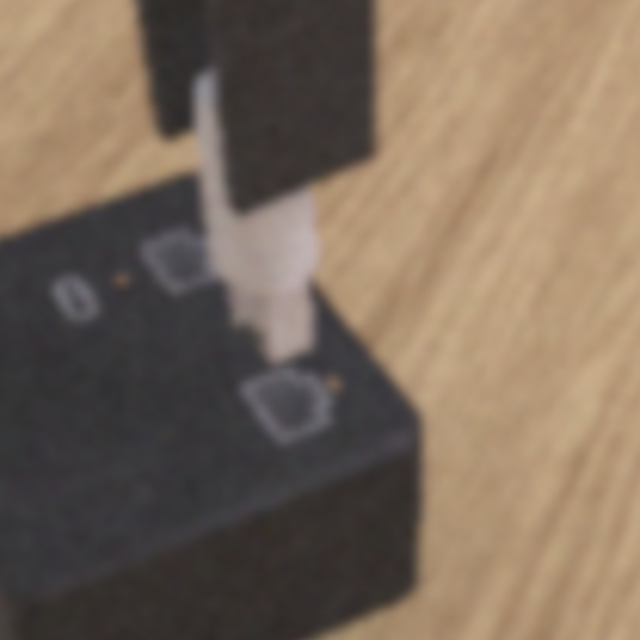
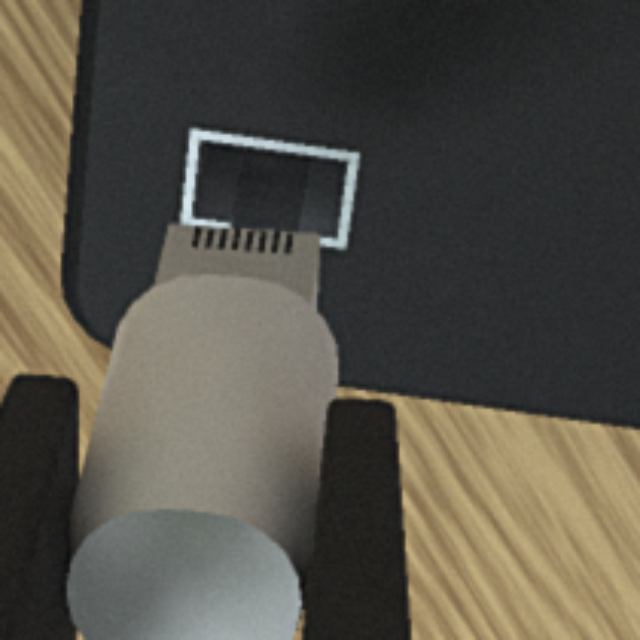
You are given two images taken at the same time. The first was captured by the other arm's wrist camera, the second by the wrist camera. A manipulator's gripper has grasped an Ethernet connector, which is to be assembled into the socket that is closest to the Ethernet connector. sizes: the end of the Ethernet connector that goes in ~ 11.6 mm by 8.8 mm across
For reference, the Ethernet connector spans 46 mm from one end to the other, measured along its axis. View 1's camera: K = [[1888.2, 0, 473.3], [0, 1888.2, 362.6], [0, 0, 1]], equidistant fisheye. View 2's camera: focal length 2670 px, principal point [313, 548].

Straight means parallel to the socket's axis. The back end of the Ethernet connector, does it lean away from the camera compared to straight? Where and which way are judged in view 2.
No
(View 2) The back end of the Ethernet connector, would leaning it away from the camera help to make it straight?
Yes
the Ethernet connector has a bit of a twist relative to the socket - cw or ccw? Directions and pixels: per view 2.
ccw
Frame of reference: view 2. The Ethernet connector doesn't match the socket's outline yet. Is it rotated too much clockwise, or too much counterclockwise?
It's rotated too much counterclockwise.
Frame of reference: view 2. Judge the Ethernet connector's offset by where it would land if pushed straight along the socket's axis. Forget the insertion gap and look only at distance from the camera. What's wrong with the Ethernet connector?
Too close to the camera.
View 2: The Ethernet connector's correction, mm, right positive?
0.8 mm
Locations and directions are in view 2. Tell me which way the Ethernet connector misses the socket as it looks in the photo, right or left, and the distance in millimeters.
Left, 0.8 millimeters
